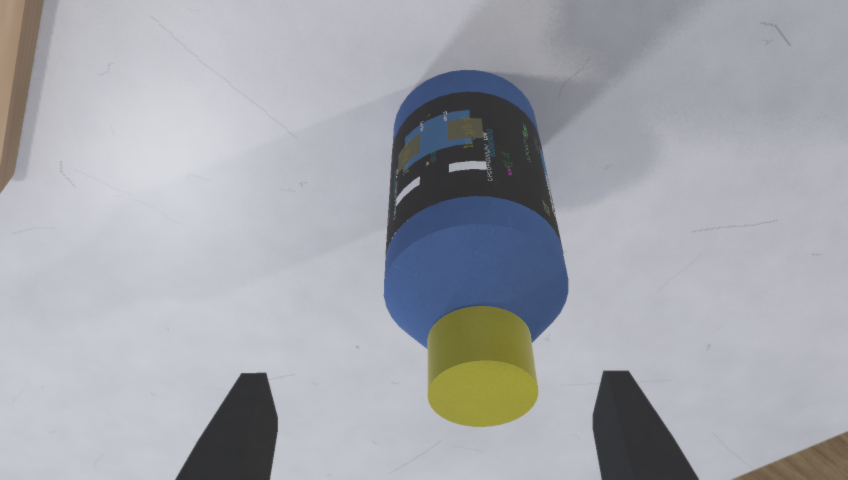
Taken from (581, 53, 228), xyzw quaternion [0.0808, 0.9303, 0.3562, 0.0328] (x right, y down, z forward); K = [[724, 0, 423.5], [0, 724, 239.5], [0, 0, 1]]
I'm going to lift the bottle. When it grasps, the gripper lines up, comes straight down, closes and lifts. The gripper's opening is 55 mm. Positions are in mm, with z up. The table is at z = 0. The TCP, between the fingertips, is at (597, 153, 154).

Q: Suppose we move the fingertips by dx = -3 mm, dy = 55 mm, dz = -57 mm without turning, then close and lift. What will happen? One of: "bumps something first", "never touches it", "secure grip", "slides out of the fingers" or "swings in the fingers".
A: secure grip

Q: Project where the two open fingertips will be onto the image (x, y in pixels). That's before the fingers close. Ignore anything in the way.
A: (376, 341) and (574, 339)
